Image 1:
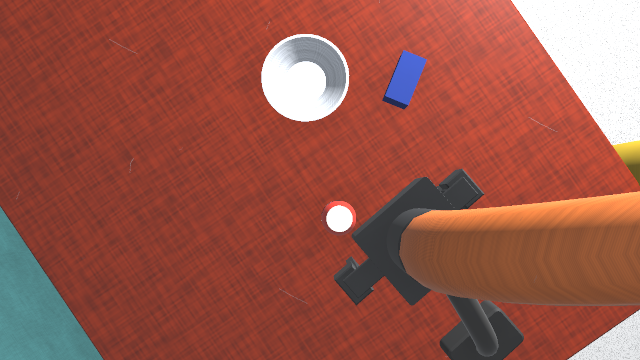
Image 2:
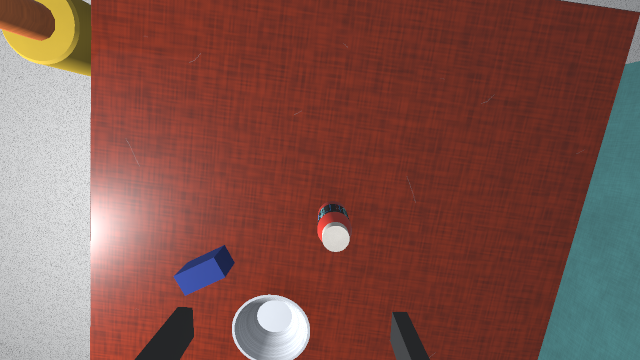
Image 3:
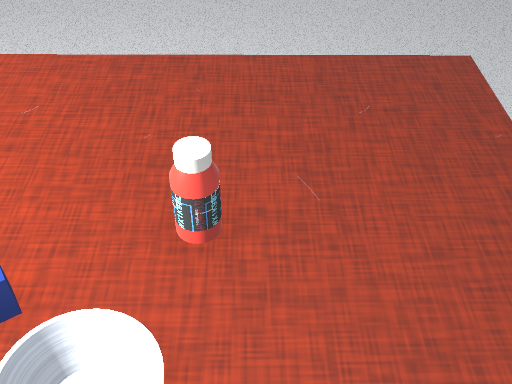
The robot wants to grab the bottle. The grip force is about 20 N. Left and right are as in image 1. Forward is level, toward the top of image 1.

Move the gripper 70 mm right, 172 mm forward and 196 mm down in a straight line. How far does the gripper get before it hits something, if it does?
All the way
